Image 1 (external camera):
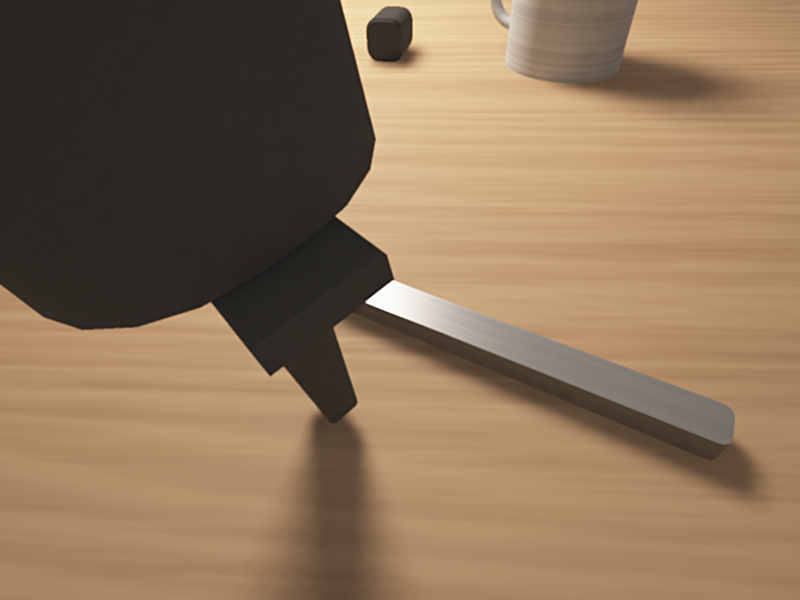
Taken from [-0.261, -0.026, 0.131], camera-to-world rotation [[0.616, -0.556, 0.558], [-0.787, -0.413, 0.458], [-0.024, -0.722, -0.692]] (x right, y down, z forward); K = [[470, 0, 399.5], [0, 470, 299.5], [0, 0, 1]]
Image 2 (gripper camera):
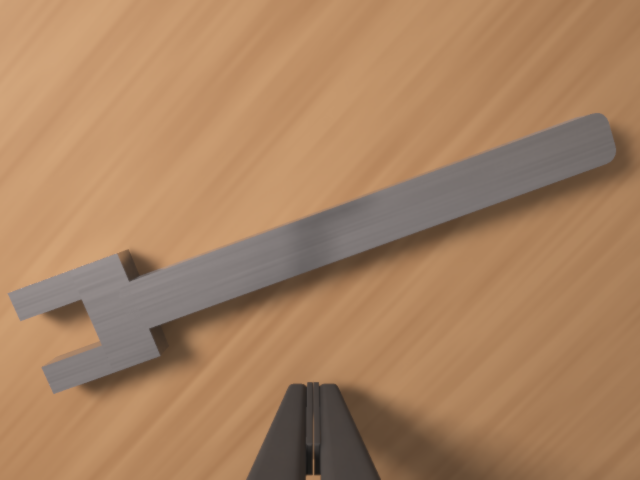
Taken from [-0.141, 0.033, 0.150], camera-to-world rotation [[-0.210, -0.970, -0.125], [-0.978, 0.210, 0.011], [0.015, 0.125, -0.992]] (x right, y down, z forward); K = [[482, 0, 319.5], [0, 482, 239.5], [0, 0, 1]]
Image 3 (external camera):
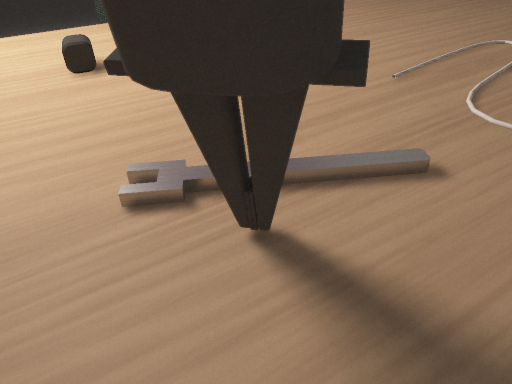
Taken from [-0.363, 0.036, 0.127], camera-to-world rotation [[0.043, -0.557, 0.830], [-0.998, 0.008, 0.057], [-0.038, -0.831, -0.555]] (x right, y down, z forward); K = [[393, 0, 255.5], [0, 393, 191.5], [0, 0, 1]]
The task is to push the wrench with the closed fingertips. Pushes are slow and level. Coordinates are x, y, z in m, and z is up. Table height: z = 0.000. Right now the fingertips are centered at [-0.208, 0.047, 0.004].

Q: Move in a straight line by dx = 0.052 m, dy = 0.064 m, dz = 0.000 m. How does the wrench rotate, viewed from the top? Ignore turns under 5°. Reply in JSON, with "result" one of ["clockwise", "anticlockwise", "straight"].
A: {"result": "clockwise"}
